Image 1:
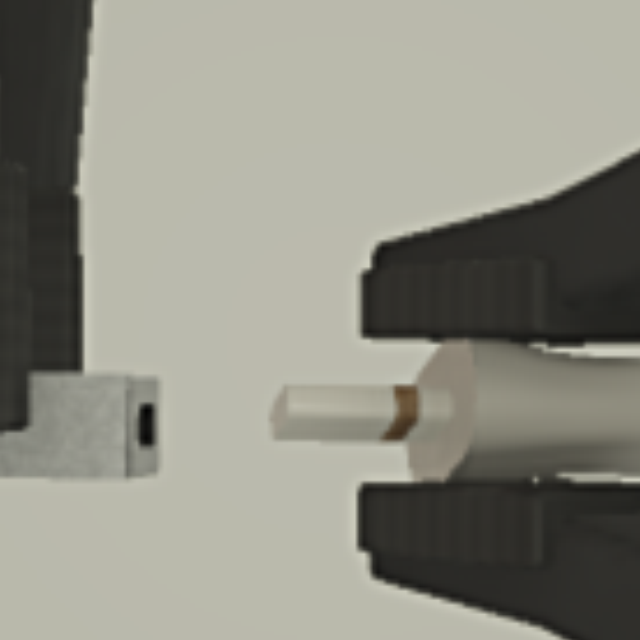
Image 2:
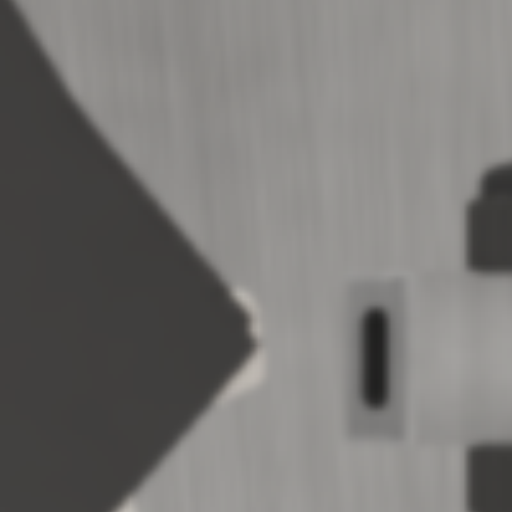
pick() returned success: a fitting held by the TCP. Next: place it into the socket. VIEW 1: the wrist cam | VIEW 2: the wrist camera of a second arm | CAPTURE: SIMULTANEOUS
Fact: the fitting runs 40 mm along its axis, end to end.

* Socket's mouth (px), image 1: (146, 426)
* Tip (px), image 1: (278, 412)
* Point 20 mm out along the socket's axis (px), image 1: (404, 429)
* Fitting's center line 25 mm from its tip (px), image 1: (585, 416)
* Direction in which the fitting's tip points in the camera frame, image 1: [-0.97, -0.02, -0.26]
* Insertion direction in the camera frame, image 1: [-0.99, -0.01, 0.11]
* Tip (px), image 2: (248, 335)
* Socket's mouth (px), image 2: (375, 358)
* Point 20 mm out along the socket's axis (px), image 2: (104, 358)
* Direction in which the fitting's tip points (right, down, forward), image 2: [0.75, -0.36, 0.55]
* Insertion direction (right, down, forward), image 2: [0.81, 0.00, 0.59]
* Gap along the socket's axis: 10.5 mm
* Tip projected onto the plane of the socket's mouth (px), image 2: (385, 336)
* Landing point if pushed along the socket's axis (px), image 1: (143, 411)

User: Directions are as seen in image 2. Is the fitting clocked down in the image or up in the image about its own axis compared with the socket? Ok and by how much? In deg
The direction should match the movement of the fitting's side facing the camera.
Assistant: Down, 22°

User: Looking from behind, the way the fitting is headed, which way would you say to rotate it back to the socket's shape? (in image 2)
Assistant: Counterclockwise.

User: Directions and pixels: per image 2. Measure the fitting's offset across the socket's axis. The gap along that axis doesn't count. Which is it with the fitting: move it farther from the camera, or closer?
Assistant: Move it farther from the camera, 1.1 mm.

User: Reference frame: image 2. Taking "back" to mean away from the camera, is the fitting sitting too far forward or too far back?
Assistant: too far forward

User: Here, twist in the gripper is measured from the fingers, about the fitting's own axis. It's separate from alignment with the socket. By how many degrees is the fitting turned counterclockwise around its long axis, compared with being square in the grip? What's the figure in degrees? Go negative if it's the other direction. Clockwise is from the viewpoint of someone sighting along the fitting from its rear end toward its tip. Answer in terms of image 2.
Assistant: -22

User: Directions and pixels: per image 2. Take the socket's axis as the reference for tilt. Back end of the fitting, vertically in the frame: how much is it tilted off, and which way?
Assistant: 21°, down

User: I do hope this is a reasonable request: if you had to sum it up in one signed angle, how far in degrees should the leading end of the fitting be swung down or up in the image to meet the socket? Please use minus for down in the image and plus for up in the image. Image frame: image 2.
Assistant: -21°
